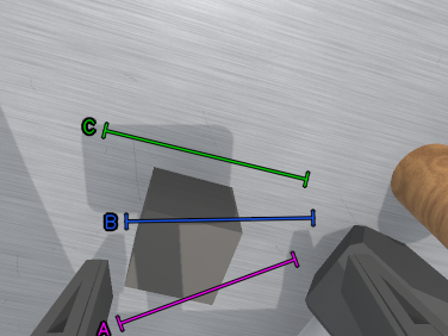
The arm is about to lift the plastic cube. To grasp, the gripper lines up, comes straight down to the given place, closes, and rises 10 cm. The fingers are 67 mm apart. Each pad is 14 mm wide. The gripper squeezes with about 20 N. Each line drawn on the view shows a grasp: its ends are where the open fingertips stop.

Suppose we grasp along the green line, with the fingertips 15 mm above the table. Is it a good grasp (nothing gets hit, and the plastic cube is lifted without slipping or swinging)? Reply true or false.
false
